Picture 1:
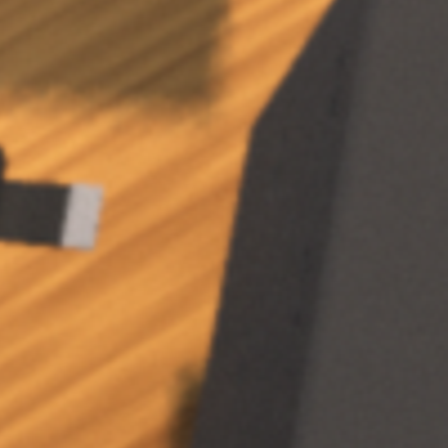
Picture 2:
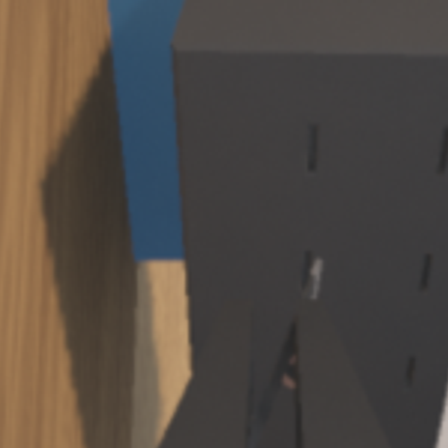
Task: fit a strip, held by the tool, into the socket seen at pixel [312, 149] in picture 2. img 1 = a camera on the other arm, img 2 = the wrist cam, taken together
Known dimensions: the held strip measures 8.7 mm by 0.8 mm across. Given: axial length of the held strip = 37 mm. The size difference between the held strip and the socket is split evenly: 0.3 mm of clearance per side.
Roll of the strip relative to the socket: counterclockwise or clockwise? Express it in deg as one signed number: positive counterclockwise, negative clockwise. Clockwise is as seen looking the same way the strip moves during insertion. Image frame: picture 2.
-4
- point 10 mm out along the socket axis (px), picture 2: (314, 177)
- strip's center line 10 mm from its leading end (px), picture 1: (21, 212)
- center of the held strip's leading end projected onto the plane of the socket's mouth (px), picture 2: (311, 212)
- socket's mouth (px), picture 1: (277, 169)
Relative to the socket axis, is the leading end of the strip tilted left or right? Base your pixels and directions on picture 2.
right
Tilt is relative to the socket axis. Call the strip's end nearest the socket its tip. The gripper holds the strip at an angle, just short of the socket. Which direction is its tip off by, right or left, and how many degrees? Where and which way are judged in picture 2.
Right, 17 degrees
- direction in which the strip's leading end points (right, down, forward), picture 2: [0.29, -0.57, 0.77]
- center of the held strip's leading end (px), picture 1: (98, 218)
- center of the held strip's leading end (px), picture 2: (316, 280)
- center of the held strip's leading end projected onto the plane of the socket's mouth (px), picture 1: (262, 257)
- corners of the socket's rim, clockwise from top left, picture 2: (309, 126), (317, 126), (314, 172), (307, 172)
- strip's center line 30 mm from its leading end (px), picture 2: (262, 411)
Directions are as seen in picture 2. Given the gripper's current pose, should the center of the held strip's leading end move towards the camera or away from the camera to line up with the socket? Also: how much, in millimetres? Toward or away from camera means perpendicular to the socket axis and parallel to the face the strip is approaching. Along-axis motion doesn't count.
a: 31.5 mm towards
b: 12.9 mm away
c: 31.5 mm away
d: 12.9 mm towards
d
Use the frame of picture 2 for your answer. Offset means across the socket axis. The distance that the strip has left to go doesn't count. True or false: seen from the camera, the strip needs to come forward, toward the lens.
True
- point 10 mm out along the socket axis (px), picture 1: (202, 151)
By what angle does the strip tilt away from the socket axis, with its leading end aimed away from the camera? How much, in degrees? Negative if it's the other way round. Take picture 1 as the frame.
-14
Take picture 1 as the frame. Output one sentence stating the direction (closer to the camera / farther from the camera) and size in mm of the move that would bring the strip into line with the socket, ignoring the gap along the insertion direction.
Move it 6.2 mm farther from the camera.
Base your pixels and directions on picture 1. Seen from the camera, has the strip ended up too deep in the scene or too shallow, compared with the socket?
Too shallow
